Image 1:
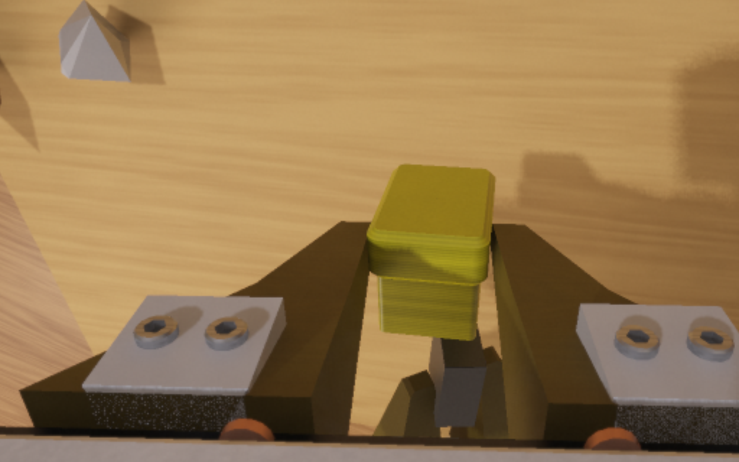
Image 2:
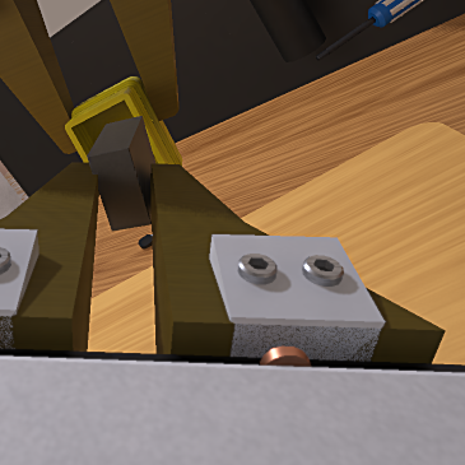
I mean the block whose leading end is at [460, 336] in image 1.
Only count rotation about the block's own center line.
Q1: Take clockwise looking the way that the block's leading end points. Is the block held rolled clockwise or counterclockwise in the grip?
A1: Counterclockwise
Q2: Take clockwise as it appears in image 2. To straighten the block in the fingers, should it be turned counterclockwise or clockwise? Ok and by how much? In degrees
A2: Clockwise, 17 degrees
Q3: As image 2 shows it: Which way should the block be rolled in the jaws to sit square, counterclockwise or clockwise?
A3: Clockwise
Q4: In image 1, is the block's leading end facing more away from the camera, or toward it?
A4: Toward
